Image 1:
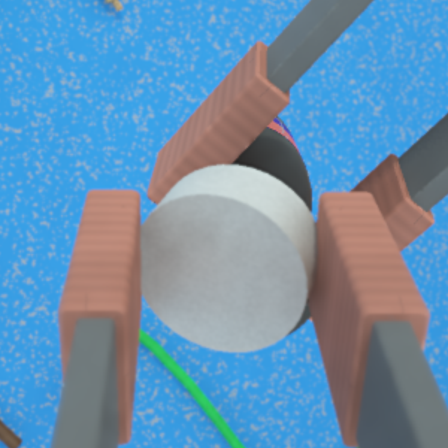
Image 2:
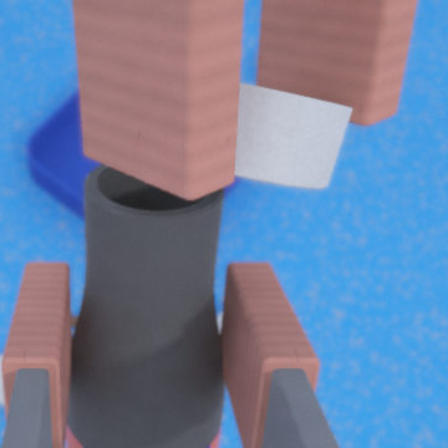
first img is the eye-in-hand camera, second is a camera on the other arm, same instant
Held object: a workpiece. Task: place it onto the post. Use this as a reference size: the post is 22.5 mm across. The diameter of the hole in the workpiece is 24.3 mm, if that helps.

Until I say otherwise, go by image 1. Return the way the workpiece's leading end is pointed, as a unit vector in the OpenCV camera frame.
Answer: [0.35, -0.46, 0.82]
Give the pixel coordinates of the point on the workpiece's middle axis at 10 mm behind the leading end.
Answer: (218, 273)
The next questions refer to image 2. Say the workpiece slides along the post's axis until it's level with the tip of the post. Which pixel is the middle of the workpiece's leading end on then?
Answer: (227, 201)
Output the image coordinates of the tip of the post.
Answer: (154, 182)
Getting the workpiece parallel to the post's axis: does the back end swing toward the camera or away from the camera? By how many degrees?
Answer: toward, 19.0°
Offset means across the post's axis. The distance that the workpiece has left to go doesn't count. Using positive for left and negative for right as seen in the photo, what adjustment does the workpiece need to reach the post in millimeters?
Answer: +11.5 mm
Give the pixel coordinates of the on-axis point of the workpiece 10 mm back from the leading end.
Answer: (250, 94)
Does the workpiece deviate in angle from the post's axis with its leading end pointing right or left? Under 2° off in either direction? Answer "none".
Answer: left
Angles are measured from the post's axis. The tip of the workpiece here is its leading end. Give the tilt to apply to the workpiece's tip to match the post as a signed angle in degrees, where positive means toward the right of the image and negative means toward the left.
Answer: +9.2°
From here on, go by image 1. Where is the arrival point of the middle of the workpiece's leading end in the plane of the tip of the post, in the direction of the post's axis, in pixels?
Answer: (235, 227)
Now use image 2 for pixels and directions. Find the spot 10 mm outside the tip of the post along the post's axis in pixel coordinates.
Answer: (157, 122)
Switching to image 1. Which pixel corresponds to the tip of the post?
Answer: (258, 289)
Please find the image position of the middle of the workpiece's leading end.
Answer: (237, 242)
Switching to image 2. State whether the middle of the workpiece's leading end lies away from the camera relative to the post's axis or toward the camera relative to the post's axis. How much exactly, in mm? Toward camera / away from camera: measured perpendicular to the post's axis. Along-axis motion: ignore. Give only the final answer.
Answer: toward, 4.8 mm
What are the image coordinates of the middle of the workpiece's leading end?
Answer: (231, 164)
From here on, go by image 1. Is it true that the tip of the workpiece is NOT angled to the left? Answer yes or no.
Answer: yes
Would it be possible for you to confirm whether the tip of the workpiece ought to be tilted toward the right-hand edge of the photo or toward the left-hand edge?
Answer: It ought to be tilted toward the left-hand edge.
